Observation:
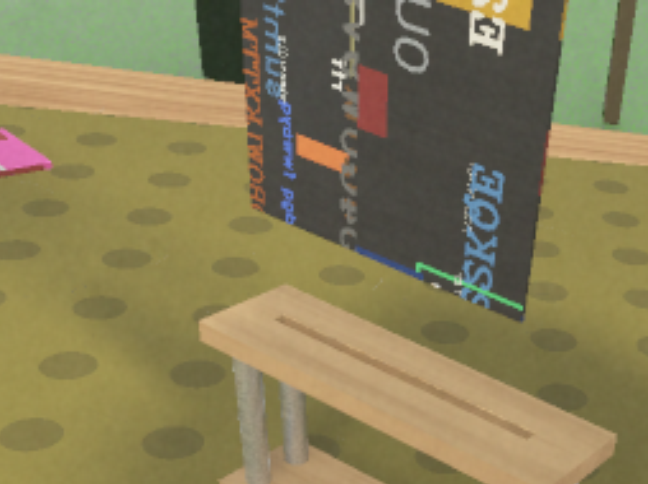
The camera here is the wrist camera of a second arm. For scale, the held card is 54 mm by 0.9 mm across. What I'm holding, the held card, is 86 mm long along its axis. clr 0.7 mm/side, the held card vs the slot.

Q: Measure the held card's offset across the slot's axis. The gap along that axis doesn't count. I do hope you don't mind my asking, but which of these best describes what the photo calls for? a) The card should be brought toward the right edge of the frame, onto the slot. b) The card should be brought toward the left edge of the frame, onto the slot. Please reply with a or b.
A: a
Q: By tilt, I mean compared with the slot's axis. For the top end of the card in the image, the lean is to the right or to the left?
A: right
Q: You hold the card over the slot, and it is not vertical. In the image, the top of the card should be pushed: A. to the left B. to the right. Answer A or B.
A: A
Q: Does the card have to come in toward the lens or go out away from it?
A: in
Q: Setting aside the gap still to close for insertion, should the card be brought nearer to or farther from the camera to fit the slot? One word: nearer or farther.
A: nearer
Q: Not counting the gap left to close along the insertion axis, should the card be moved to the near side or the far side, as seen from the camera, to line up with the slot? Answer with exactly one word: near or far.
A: near
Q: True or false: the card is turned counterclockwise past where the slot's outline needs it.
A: True
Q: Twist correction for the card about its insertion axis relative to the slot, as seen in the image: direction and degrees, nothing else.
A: clockwise 2.3°
